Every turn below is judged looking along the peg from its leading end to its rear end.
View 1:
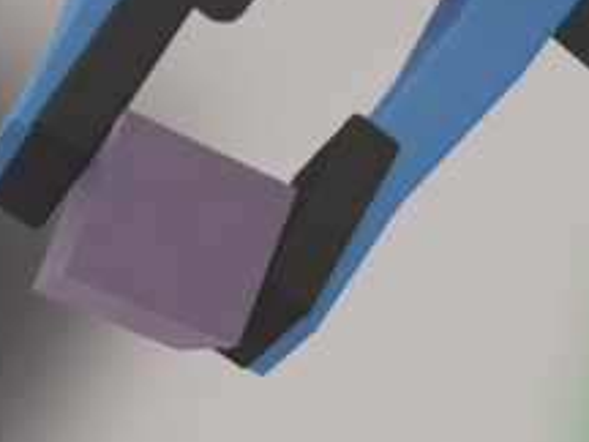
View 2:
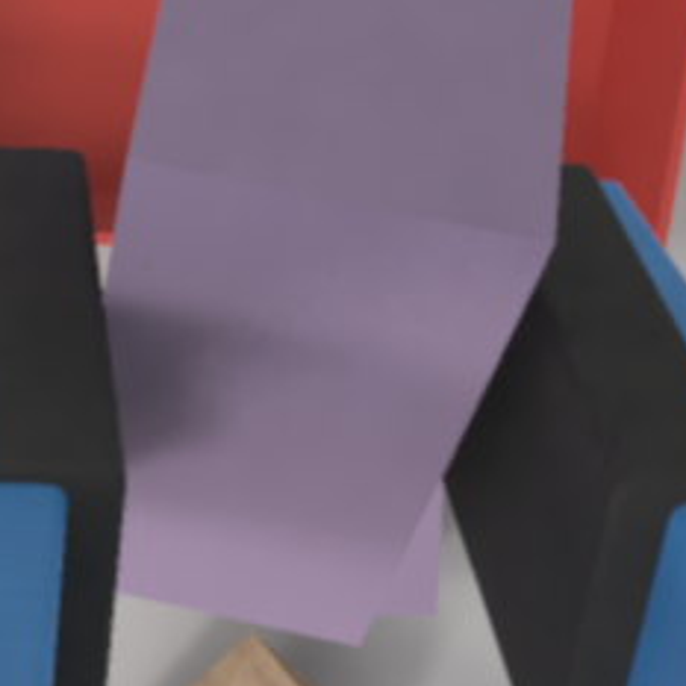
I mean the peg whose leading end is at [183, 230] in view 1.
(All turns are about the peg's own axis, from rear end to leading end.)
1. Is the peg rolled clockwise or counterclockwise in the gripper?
Counterclockwise
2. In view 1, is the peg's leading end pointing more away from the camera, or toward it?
Toward
